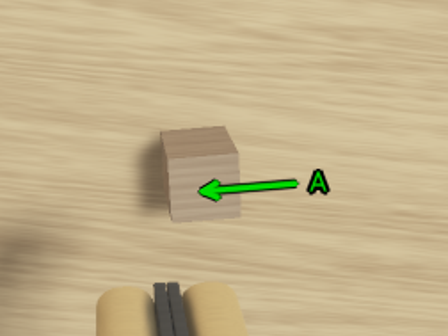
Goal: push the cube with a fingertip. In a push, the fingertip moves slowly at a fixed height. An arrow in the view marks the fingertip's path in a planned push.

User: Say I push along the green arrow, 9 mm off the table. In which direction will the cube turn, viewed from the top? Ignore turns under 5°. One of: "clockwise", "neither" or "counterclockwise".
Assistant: clockwise
